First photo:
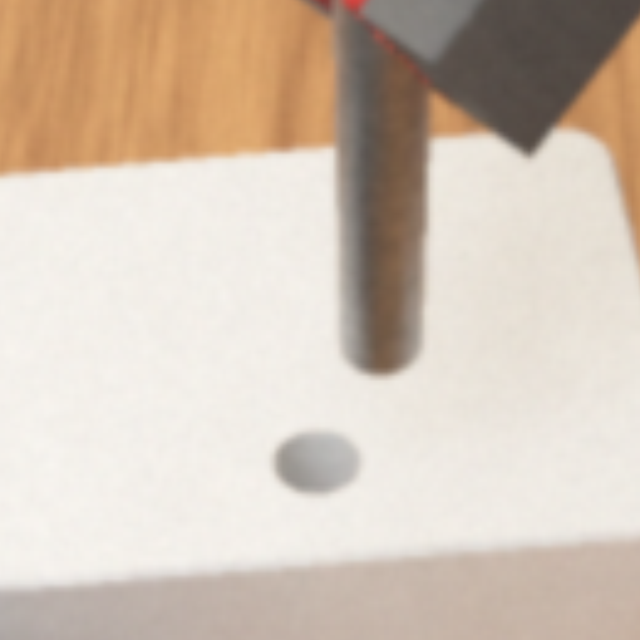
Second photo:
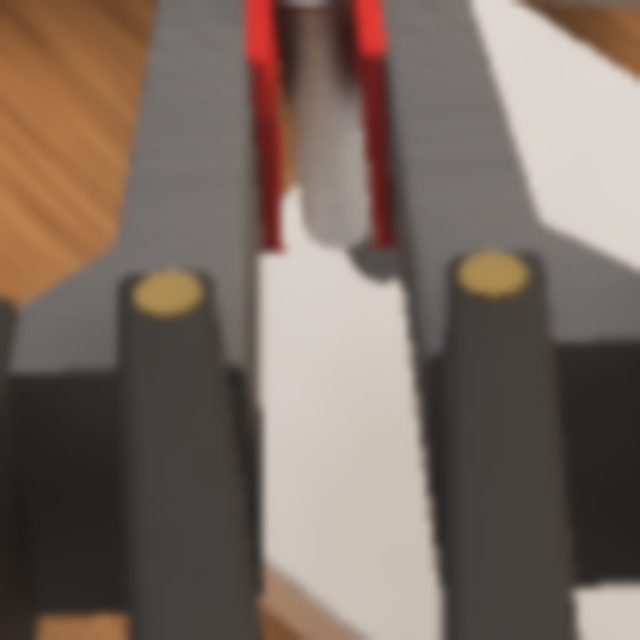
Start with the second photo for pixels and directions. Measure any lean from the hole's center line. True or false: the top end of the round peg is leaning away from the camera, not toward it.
True
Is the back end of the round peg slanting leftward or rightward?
It slants leftward.
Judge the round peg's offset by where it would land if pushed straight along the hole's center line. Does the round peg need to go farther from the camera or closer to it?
Farther from the camera, by 3.9 mm.
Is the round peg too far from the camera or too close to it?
Too close to the camera, by 3.9 mm.
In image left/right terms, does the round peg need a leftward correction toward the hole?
No
